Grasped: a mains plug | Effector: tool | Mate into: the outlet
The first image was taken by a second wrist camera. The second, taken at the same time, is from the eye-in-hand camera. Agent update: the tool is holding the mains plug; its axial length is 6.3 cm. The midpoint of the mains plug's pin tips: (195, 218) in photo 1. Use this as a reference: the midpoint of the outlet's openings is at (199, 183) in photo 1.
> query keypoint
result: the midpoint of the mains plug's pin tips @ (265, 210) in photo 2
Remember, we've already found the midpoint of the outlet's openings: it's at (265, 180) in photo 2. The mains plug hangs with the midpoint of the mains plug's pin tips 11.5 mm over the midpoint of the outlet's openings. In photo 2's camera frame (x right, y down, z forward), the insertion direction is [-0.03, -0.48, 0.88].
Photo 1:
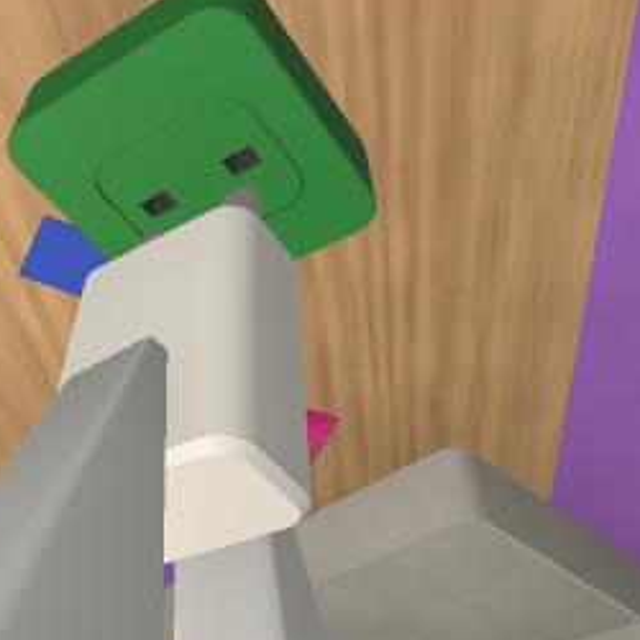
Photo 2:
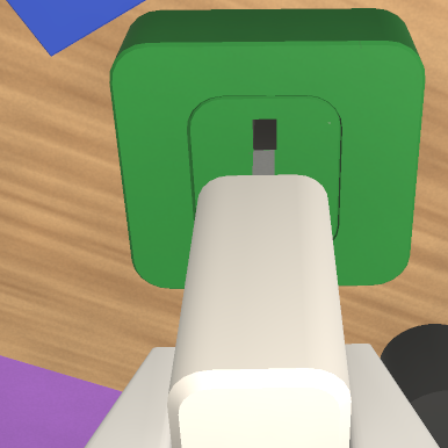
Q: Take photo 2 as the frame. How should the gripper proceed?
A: It's lined up and straight, so slide it straight in.
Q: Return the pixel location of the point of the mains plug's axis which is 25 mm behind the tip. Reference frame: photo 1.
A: (186, 309)
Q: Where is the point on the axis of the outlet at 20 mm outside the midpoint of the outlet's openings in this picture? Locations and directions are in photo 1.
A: (192, 246)
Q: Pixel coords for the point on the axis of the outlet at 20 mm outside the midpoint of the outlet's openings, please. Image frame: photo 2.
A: (264, 235)
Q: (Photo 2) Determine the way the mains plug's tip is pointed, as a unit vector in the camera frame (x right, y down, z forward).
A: [-0.03, -0.48, 0.88]
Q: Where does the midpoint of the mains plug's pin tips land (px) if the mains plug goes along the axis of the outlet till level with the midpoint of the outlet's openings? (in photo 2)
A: (265, 180)
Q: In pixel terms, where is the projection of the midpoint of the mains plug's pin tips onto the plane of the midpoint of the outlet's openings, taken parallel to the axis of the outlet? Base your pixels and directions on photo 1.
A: (199, 183)
